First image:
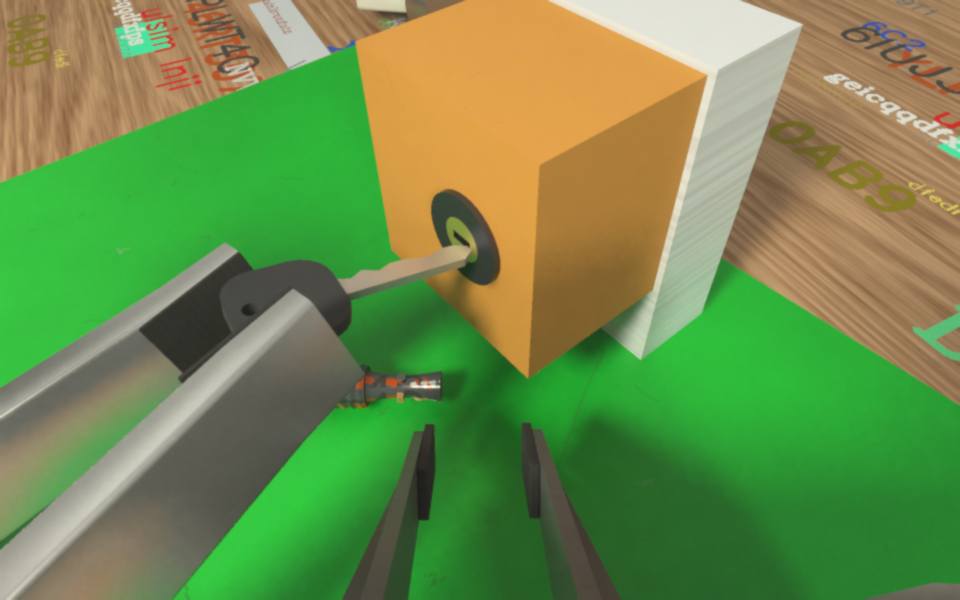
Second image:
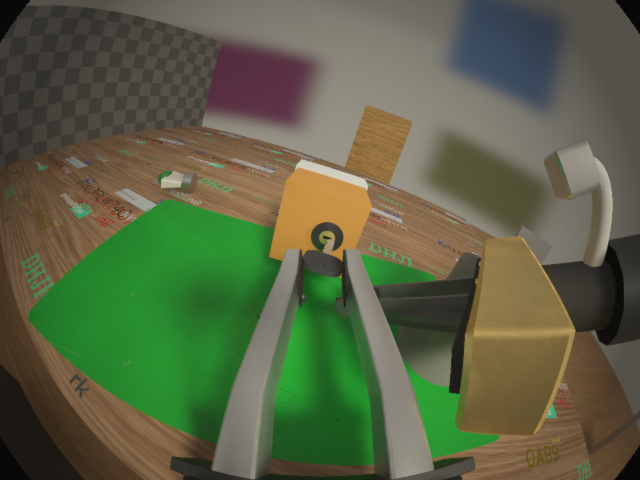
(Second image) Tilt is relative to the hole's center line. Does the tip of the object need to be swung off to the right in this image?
No.
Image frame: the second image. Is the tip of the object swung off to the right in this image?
Yes.
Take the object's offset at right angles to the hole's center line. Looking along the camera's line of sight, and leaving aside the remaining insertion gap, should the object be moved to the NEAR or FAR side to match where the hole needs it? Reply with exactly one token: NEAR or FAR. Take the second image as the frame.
NEAR
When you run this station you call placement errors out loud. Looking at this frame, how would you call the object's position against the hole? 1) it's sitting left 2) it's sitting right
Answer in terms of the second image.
2
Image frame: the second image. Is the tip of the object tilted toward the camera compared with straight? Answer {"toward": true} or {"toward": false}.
{"toward": false}
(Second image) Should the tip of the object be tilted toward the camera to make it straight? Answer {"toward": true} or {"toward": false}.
{"toward": true}
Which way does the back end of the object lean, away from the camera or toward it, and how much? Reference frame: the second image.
Toward the camera, 11.4 degrees.
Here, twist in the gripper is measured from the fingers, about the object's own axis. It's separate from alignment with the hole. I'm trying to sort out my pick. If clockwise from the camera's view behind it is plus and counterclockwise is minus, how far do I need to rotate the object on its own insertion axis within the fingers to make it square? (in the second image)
-17.0°
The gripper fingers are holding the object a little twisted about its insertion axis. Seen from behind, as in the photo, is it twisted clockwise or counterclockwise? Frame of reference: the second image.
Clockwise
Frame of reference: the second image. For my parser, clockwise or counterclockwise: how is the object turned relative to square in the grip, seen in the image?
clockwise
